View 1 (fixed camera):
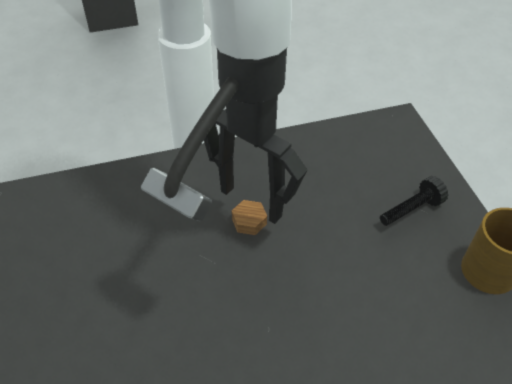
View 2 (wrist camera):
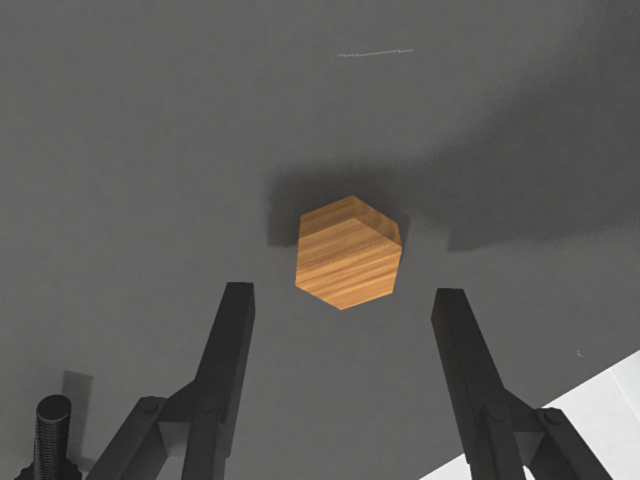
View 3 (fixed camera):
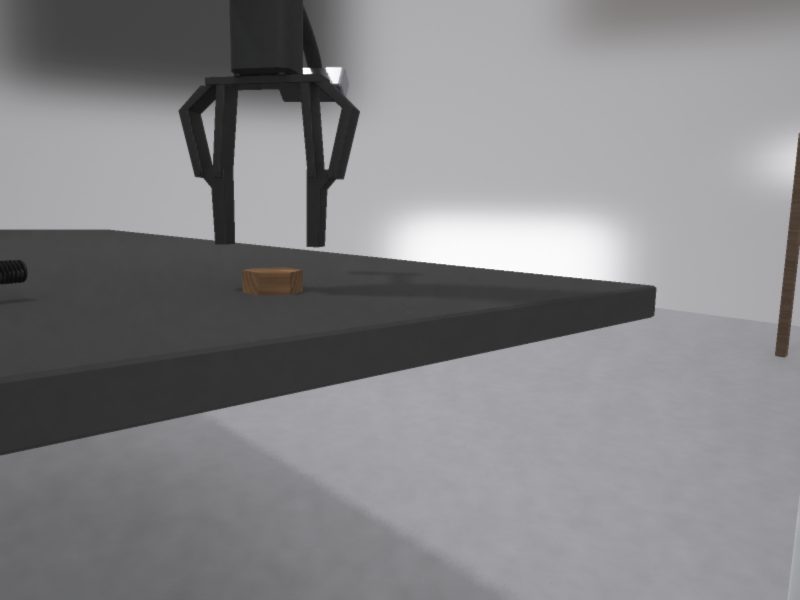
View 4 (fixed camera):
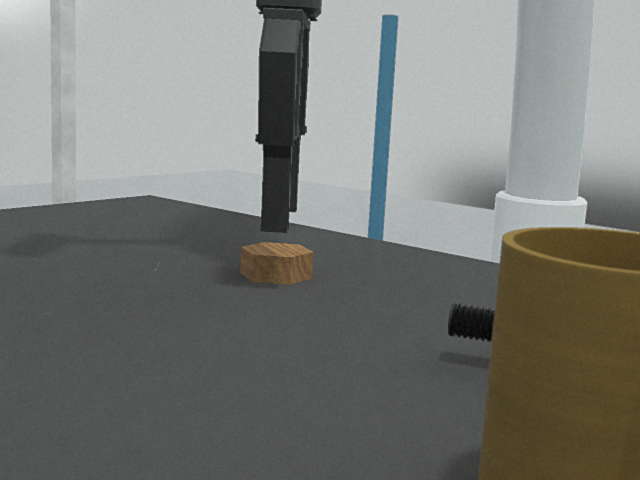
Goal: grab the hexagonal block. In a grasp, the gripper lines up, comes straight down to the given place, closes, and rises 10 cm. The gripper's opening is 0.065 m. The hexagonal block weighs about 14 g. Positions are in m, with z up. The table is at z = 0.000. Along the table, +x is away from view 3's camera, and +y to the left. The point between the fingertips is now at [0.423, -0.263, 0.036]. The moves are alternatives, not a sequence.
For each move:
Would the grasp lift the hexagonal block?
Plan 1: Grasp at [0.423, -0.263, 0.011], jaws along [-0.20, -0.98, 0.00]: Yes
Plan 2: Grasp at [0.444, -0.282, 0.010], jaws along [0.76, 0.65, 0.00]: No
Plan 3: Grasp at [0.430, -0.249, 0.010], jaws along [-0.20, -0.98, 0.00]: No
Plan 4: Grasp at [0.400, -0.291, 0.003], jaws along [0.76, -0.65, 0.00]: No
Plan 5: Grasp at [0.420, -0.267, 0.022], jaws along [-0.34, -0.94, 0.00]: No
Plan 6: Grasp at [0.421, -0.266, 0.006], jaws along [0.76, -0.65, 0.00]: Yes
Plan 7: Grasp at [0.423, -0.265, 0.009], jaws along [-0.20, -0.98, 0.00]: Yes
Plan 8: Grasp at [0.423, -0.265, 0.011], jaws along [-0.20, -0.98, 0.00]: Yes
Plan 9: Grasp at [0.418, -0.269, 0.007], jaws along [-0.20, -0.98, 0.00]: Yes
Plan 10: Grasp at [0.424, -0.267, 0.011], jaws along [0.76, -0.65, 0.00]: Yes
